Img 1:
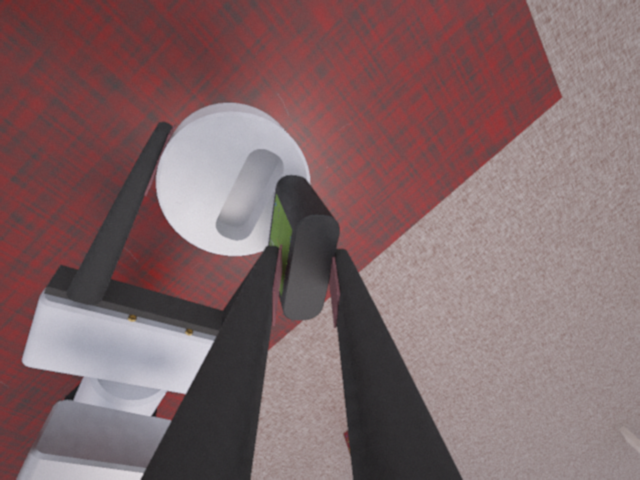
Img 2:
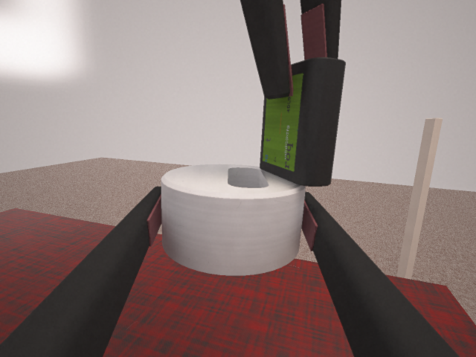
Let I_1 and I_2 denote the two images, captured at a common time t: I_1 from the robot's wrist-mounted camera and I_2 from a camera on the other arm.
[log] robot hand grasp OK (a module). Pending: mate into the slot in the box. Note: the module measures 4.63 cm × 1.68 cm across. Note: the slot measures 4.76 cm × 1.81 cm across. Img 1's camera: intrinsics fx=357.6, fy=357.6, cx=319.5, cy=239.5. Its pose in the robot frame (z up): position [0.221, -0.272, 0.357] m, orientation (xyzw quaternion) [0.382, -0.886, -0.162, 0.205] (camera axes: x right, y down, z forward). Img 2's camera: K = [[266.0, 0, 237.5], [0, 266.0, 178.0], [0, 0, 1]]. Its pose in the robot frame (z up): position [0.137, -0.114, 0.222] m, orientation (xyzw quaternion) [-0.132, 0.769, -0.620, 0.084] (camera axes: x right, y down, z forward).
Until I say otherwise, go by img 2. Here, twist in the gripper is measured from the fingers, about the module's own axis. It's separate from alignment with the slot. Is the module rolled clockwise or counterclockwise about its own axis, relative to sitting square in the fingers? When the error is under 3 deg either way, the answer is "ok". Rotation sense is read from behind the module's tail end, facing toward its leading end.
Clockwise
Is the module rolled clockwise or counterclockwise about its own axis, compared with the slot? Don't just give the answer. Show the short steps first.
Across its leading end, its midline runs from [276, 175] to [304, 174]
Matched to the slot, that would run from [274, 174] to [306, 175]
So it's rolled about 20° counterclockwise
Final answer: Counterclockwise
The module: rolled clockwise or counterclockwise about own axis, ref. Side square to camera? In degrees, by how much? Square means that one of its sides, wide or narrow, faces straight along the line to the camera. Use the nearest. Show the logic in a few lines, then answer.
Across its leading end, its midline runs from [276, 175] to [304, 174]
Square to the camera, that would run from [274, 173] to [307, 176]
So it's rolled about 34° counterclockwise
Final answer: 34 deg counterclockwise
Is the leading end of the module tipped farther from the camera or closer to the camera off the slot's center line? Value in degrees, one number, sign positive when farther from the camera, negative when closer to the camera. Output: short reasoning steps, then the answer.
If it were straight, the module would be seen about 79° from end-on
It's seen about 79° from end-on
Its tail end leans 79 - 79 = 0°
Final answer: 0
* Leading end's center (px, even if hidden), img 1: [287, 219]
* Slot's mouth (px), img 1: [249, 197]
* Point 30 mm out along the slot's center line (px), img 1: [255, 222]
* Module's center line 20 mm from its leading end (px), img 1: [295, 237]
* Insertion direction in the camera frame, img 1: [-0.25, -0.45, 0.86]
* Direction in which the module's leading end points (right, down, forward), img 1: [-0.25, -0.45, 0.86]
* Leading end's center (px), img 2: [290, 175]
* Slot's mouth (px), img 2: [246, 176]
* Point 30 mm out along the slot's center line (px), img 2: [249, 114]
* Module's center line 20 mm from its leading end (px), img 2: [294, 134]
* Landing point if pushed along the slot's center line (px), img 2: [290, 178]
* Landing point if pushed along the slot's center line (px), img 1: [287, 218]
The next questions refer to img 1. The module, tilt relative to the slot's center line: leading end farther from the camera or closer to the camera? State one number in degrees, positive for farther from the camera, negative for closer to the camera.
0
